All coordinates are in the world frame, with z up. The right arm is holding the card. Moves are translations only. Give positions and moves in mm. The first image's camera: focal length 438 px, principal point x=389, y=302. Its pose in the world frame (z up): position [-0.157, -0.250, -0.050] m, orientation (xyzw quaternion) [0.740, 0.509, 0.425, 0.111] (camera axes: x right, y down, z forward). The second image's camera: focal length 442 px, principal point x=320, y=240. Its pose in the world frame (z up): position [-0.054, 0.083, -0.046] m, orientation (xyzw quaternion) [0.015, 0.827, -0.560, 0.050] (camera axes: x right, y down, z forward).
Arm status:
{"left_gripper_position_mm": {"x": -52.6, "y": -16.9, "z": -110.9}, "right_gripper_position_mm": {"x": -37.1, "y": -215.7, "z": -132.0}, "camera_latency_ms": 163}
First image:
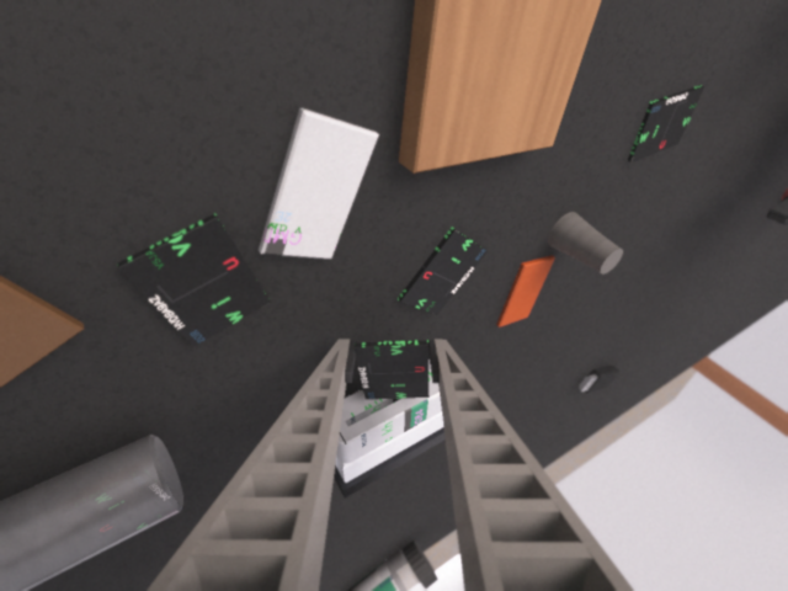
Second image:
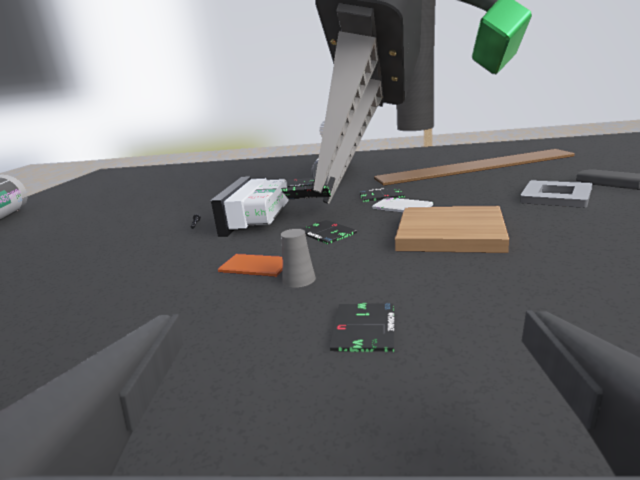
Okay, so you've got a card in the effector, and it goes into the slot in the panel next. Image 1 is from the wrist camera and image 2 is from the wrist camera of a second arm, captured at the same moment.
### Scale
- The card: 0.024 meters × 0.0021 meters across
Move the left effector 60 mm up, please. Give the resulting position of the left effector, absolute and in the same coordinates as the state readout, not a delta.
{"x": -52.6, "y": -16.9, "z": -50.9}
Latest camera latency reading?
163 ms
